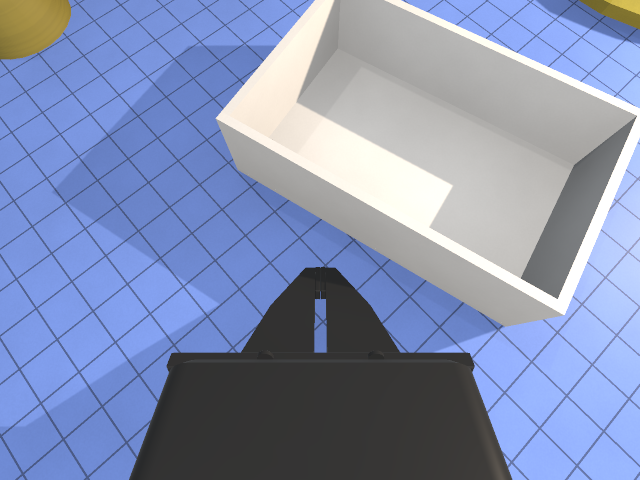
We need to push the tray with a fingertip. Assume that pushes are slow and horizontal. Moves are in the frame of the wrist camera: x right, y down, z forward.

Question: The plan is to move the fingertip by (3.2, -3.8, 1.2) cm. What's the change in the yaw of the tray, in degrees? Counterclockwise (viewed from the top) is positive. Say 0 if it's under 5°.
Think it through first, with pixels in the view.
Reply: The push goes from (320, 270) to (388, 188).
In the view, it goes mostly up.
The center of mass is at (416, 152).
The push's line passes through the center of mass.
Pushing up, through the center of mass, slides it with almost no turn.
Answer: 0

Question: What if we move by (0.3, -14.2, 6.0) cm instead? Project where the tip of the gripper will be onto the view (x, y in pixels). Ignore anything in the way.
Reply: (324, 25)

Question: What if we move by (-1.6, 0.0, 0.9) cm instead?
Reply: (284, 269)

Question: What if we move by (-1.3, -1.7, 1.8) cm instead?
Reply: (292, 233)

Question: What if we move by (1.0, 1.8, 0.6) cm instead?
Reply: (341, 310)

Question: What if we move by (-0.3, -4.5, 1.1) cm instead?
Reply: (313, 173)

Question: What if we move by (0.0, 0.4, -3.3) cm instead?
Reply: (321, 290)

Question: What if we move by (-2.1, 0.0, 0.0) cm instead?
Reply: (271, 270)
